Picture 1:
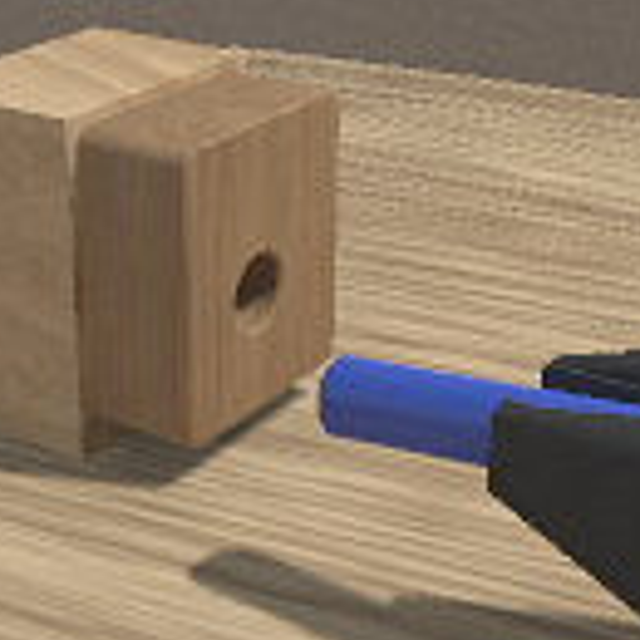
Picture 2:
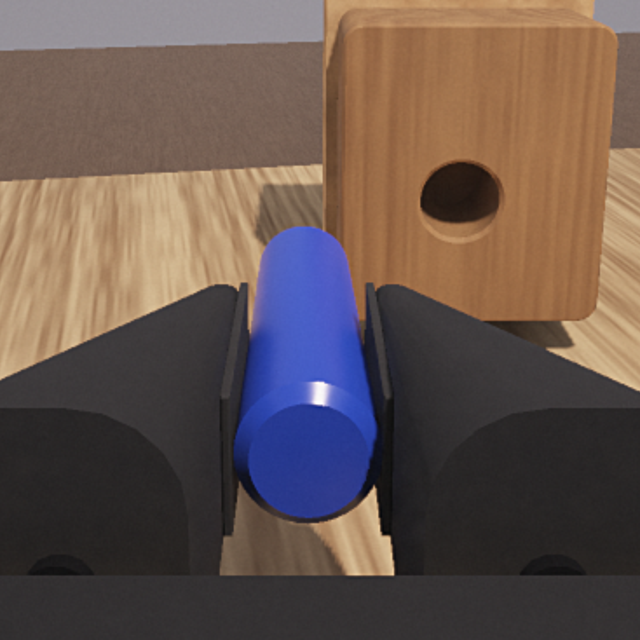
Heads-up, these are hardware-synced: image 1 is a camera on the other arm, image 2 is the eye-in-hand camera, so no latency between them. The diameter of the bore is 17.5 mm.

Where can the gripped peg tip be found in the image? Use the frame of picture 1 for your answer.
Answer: (334, 394)
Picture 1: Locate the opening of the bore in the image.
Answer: (259, 293)
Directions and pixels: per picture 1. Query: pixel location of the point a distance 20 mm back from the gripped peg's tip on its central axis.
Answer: (427, 412)
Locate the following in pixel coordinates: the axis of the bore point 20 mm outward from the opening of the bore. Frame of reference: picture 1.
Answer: (337, 315)
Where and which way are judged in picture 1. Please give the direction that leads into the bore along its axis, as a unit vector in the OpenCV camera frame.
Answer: [-0.79, -0.26, 0.56]
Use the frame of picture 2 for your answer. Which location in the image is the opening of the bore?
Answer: (460, 201)
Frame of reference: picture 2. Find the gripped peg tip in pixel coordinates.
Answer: (303, 267)
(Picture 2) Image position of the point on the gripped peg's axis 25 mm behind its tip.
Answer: (305, 315)
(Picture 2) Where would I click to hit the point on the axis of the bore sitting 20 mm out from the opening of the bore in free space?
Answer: (477, 234)
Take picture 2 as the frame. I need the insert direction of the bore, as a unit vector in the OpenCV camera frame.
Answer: [0.00, -0.24, 0.97]
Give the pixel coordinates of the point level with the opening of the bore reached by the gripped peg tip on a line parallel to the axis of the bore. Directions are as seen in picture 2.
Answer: (304, 193)
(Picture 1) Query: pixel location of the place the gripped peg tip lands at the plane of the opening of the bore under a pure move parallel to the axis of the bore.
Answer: (162, 340)
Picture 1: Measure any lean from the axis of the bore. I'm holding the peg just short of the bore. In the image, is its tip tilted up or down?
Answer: Down
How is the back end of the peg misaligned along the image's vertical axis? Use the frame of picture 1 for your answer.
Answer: Tilted up
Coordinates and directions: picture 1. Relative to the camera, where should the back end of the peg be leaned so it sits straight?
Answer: Away from the camera
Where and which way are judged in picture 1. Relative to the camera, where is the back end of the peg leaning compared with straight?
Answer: Toward the camera
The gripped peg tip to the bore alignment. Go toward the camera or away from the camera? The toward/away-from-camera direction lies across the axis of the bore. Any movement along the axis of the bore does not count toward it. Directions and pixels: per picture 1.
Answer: away
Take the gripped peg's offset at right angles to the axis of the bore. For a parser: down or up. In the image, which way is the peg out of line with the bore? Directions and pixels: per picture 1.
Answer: down
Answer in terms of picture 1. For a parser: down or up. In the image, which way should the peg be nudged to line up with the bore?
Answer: up
